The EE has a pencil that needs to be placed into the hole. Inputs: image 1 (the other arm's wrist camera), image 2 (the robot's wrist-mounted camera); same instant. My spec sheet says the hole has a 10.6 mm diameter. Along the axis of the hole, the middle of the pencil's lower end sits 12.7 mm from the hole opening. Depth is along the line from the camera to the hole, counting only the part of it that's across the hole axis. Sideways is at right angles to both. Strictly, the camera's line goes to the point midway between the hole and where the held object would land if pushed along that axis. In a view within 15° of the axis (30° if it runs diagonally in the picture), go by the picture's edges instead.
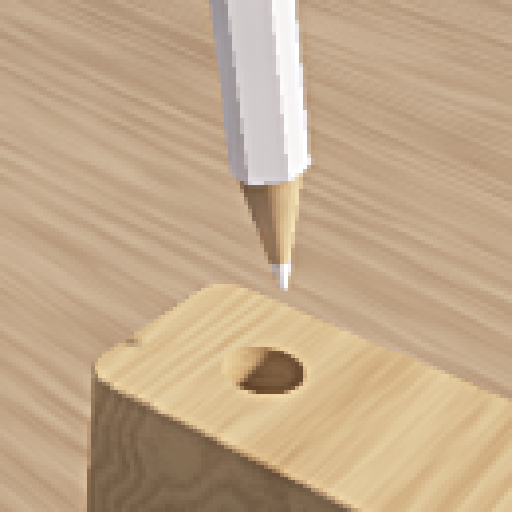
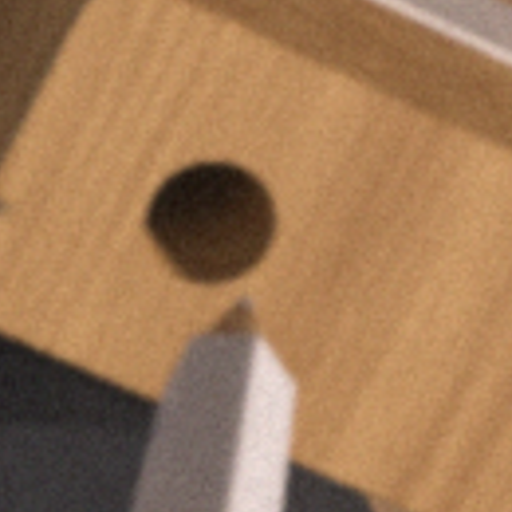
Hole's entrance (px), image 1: (263, 369)
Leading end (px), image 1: (282, 288)
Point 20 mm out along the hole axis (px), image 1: (285, 229)
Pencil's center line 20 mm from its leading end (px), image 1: (265, 128)
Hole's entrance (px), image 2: (210, 223)
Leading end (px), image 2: (245, 300)
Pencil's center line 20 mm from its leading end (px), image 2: (223, 419)
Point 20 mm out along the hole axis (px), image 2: (251, 329)
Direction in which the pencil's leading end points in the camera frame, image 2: [0.22, -0.22, 0.95]
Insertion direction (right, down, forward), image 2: [-0.01, -0.25, 0.97]
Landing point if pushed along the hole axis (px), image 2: (220, 235)
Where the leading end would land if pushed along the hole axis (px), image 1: (268, 375)
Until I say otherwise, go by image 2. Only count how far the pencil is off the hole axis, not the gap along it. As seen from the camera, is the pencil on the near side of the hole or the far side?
far
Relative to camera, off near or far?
Far
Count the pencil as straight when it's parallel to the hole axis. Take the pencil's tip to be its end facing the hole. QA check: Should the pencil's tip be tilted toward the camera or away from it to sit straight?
The tip should be tilted 6° toward the camera.
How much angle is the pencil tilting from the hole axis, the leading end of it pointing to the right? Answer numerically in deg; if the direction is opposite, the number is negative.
12
